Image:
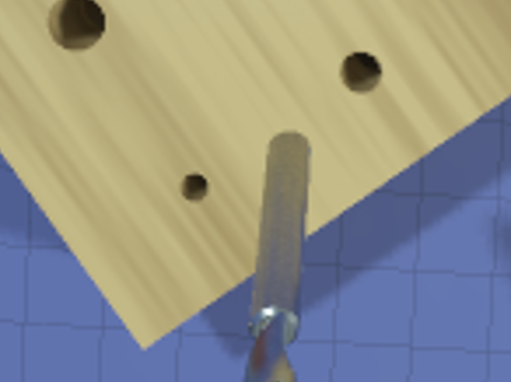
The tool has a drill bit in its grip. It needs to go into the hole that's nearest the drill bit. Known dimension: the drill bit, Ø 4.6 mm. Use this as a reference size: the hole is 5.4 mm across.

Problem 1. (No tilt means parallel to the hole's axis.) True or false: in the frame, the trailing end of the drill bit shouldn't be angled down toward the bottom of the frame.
True
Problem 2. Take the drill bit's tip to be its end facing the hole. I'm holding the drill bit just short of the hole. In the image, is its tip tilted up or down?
Up
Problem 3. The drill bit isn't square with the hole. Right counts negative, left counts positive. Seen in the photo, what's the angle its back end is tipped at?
-5.9°
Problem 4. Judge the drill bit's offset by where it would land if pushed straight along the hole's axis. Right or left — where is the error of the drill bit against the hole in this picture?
Left
